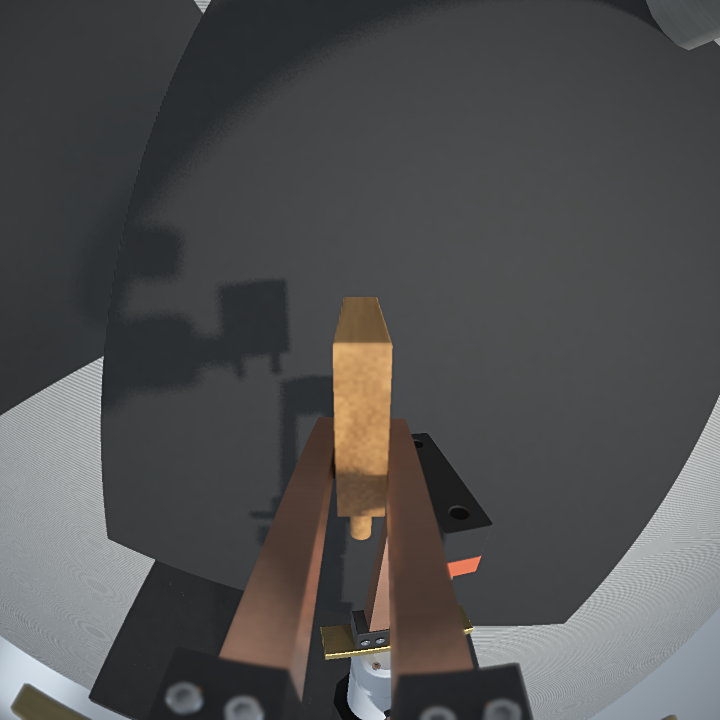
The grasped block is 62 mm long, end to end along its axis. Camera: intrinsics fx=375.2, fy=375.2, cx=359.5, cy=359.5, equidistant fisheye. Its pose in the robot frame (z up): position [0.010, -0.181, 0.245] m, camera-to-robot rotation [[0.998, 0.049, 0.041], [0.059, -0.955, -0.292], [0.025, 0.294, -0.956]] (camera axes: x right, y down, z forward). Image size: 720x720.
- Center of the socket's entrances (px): x=434, y=474
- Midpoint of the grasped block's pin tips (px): x=360, y=487
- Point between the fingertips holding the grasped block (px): x=362, y=425
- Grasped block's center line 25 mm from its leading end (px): x=360, y=426
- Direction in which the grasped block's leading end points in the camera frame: [0.00, 0.95, 0.32]
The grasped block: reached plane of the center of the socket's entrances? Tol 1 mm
Yes
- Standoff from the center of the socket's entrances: 0.6 mm
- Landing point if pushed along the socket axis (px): x=360, y=488
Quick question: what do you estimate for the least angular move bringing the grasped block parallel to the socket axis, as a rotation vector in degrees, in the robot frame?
[-1, 0, -3]
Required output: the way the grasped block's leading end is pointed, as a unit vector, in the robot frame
[0.05, -1.00, -0.02]
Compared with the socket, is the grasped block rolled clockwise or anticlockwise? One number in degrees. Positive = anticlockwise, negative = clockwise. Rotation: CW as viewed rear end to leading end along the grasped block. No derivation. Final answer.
-11
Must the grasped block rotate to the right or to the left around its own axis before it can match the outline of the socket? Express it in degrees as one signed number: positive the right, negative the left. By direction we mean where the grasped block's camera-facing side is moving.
11
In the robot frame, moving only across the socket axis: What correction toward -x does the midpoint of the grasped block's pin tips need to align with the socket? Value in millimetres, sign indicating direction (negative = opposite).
-29.4
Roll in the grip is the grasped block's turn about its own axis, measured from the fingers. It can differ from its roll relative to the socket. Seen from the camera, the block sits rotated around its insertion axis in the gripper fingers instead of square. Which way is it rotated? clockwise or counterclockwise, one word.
counterclockwise
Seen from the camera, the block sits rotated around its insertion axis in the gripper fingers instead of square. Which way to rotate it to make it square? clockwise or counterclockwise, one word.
clockwise
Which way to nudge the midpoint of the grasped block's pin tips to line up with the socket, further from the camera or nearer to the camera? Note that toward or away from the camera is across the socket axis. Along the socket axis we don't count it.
Further
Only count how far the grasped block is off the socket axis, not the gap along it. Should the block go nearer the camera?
No
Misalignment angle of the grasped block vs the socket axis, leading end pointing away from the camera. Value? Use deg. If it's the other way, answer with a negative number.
1
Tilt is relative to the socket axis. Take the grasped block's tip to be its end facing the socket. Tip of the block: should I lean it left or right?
Left.
